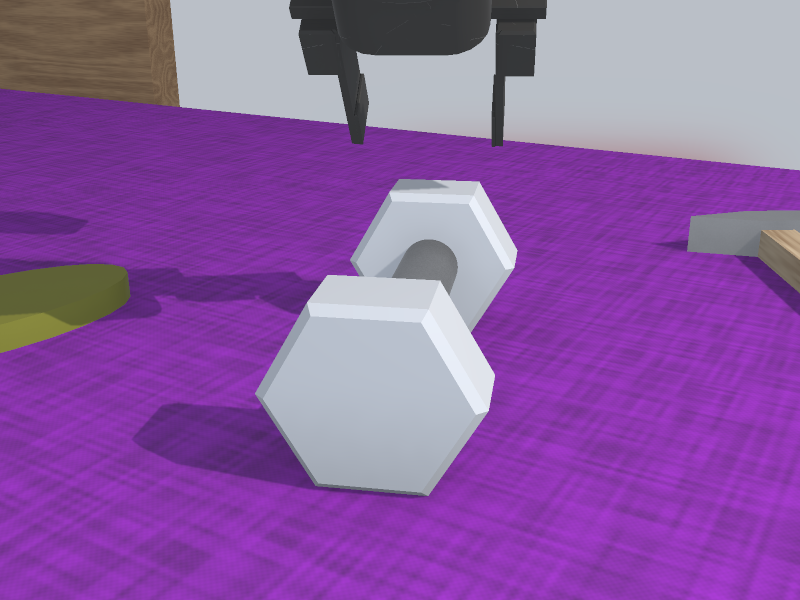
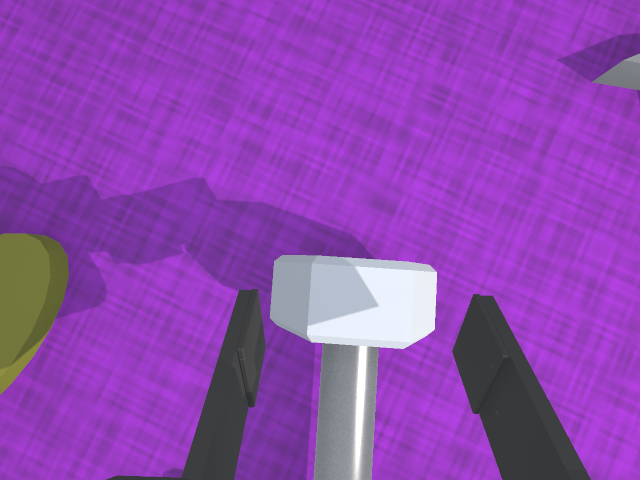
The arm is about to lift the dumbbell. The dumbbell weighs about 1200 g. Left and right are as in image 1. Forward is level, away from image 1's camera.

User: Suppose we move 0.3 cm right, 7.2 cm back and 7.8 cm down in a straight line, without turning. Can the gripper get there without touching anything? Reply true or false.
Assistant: false
